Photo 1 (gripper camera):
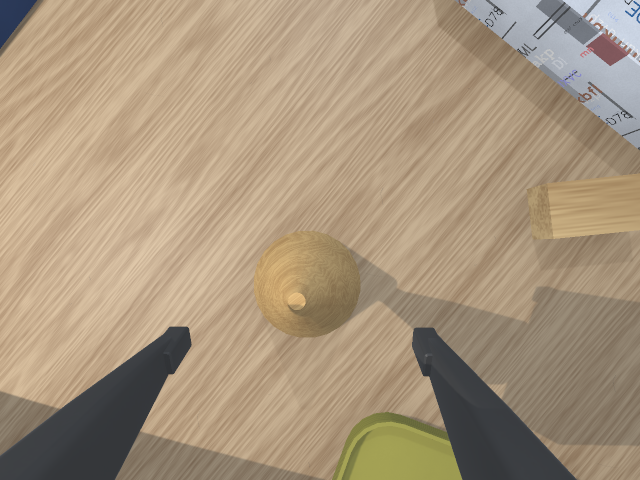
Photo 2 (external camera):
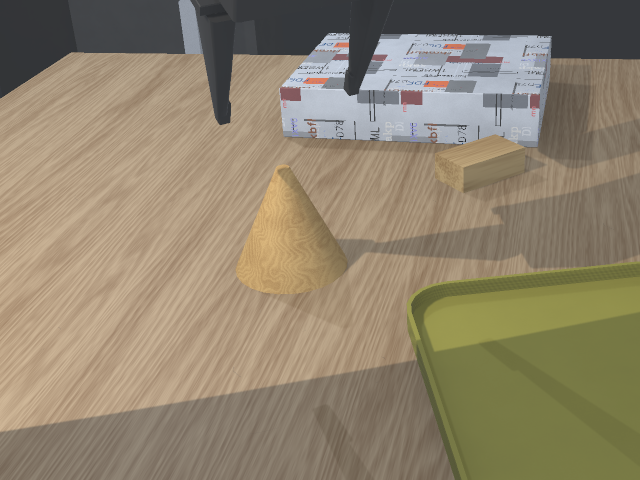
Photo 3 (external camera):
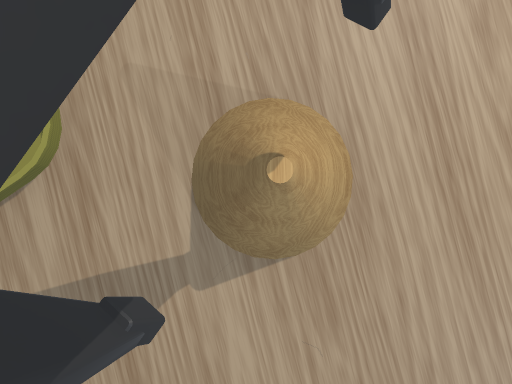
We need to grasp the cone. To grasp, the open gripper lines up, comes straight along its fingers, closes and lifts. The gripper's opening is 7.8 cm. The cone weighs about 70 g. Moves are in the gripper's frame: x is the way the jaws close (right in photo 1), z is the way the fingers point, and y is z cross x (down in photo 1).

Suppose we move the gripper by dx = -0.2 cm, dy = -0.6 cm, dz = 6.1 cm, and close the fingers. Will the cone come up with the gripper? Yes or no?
No
